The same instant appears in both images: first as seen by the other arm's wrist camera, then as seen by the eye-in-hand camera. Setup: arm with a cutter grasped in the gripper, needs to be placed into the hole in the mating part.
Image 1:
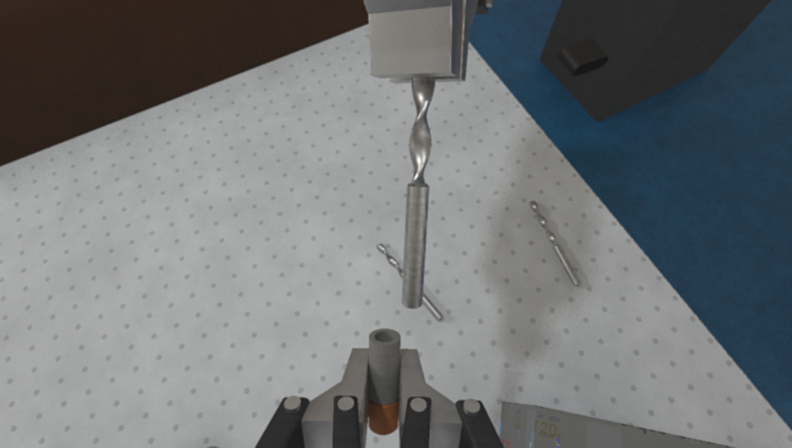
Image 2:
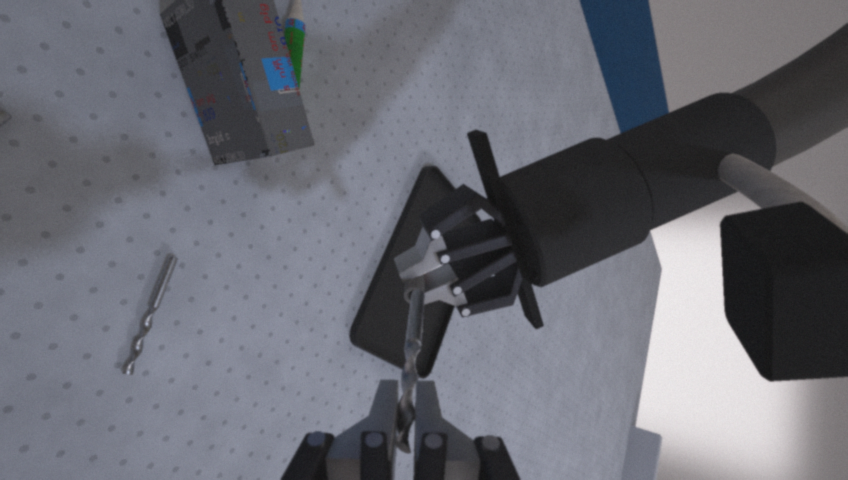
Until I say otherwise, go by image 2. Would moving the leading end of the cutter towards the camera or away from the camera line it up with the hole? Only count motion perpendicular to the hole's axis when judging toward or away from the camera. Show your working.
Image 2: leading end at [418, 294], hole at [414, 296]
Image 1: leading end at [411, 305], hole at [384, 336]
Let g be the gap along the axis, d the offset away from image 2's camera, and s the offset to the right in image 2
s ≈ 2.0 mm
In image 2 it looks -0.7 mm out along the axis: 0.54 g + 0.84 d - 0.01 s = -0.7
In image 1 it looks 9.2 mm out along the axis: 0.87 g + 0.2 d - 0.46 s = 9.2
Solving: g = 13.9 mm, d = -9.7 mm
=> Away

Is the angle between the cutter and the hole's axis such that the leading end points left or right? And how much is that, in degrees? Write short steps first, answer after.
Leading end at [418, 294]
50 mm back along its center line: [410, 368]
If it were straight, that would be at [416, 369]
The difference has a component of 5.6 px left
At about 2.74 px/mm, that's 5.6 / 2.74 = 2.0 mm
Its tail end leans asin(2.0 / 50) = 2° that way, so its leading end points right
=> 2° right

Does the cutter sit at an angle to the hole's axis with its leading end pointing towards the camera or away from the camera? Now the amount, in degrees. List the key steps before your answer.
If it were straight, the cutter would be seen about 33° from end-on
It's seen about 32° from end-on
Its tail end leans 33 - 32 = 1° towards the camera, so its leading end points away from the camera
=> 1° away
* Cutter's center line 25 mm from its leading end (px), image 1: [416, 225]
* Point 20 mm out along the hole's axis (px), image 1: [385, 279]
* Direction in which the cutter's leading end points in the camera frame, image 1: [-0.04, 0.98, 0.20]
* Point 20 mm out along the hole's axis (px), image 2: [413, 319]
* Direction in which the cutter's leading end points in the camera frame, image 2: [0.04, -0.42, 0.91]
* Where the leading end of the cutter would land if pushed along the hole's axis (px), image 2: [418, 279]
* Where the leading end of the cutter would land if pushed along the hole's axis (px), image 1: [410, 346]
